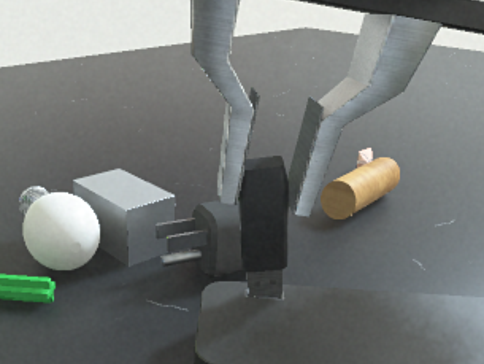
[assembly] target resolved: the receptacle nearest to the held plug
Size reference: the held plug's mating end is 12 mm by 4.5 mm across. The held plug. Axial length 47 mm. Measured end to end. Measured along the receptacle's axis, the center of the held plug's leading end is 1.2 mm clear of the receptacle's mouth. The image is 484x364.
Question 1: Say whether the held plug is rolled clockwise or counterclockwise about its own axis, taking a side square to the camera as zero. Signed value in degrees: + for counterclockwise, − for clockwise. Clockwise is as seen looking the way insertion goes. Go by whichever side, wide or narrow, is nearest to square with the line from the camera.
4

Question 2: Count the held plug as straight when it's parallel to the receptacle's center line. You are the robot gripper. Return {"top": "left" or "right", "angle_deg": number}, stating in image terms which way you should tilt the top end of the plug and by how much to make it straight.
{"top": "right", "angle_deg": 7}

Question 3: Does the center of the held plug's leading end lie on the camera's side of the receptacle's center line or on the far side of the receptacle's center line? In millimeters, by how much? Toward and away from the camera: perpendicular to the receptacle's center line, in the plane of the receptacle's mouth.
0.7 mm to the camera's side

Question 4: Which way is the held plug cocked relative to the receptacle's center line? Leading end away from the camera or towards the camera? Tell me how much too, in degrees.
7° away

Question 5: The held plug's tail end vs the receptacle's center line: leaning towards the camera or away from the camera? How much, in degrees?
7° towards

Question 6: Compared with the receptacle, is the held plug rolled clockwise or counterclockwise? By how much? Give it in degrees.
4° counterclockwise
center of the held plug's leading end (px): (264, 292)
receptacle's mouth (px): (264, 294)
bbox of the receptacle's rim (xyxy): [247, 289, 282, 299]
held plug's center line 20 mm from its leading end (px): (264, 243)
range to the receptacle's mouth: 19.2 cm
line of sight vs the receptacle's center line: 59°
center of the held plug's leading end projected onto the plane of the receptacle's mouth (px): (264, 295)
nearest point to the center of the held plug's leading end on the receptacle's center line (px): (265, 291)
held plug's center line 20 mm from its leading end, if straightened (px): (272, 240)
